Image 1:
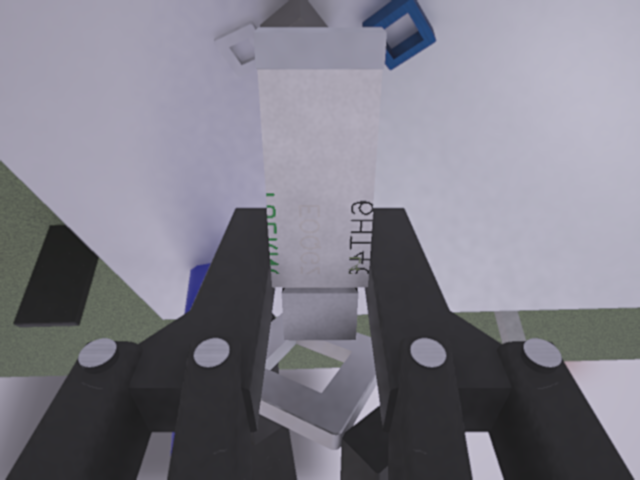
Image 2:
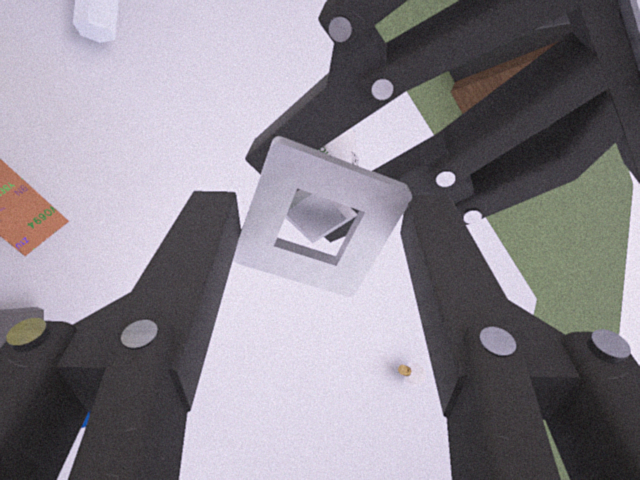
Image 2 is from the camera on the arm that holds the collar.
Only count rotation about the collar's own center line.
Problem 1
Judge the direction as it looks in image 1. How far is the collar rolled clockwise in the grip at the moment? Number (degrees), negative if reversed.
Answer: -21.2
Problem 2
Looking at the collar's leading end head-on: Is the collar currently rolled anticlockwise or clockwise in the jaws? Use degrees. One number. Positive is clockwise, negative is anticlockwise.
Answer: -21.2
